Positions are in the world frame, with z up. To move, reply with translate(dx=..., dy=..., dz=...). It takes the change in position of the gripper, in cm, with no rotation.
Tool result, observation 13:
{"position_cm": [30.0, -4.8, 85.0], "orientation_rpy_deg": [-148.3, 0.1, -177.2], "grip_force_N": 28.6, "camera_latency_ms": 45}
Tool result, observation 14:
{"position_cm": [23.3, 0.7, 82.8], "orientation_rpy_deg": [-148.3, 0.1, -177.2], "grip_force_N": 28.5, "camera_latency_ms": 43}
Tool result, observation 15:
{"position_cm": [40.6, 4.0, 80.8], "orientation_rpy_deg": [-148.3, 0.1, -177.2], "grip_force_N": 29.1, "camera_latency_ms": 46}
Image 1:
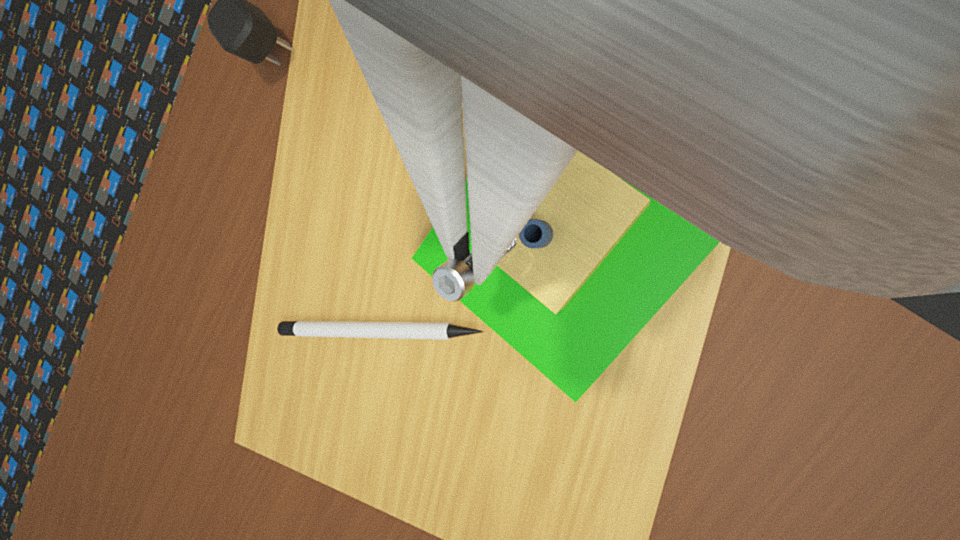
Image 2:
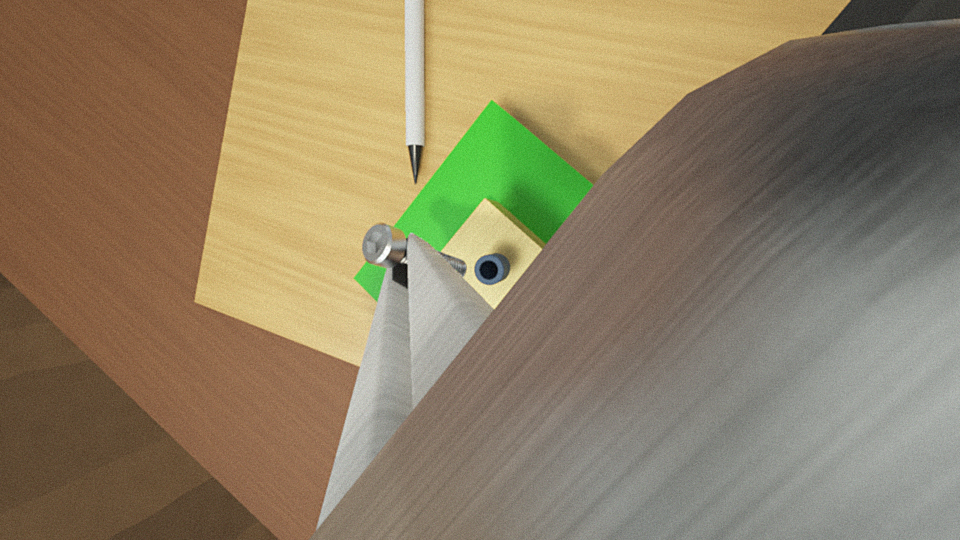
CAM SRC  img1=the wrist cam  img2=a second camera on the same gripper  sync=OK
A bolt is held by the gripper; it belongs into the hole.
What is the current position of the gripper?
[40.6, 4.0, 80.8]
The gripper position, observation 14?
[23.3, 0.7, 82.8]
